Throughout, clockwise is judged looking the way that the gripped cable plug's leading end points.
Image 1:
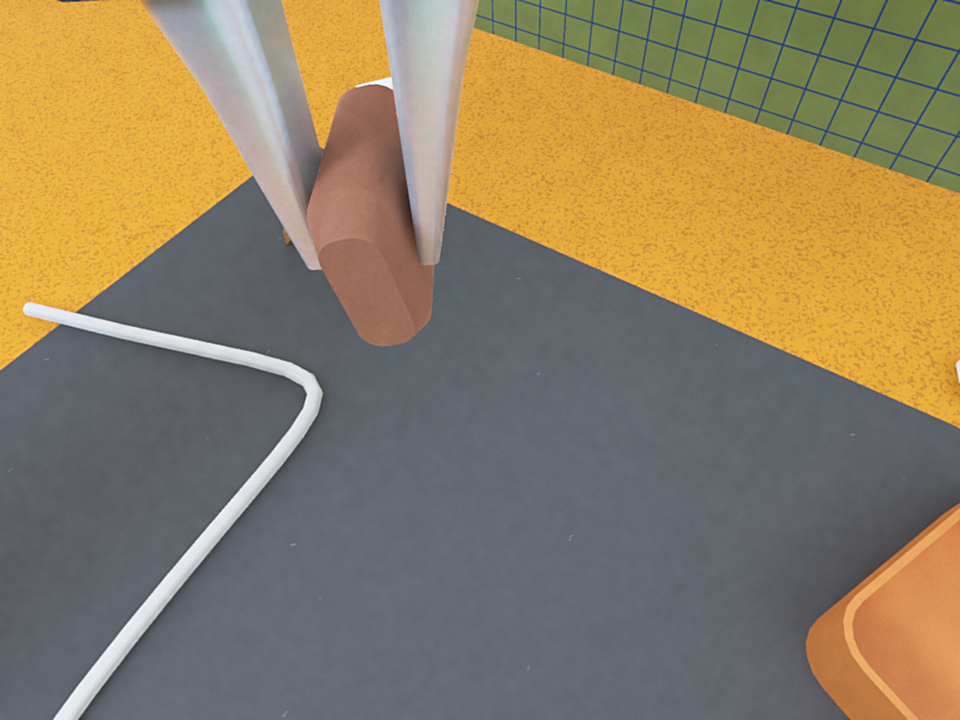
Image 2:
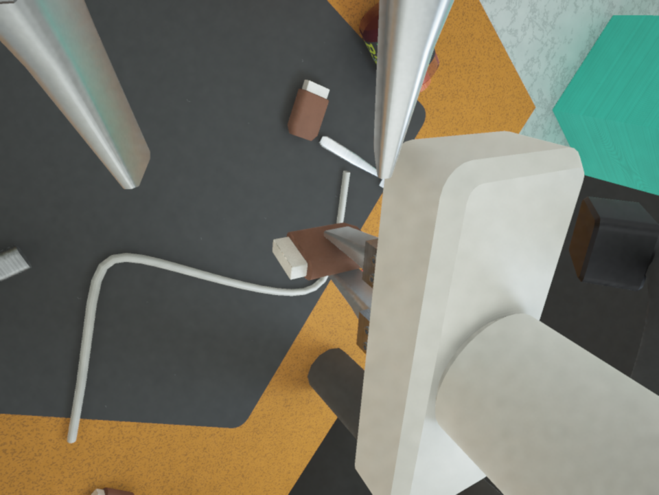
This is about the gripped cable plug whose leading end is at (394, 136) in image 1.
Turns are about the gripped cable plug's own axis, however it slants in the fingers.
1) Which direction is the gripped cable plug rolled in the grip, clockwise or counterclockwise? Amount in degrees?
Counterclockwise, 10.9°
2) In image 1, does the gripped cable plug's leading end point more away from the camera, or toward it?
Away
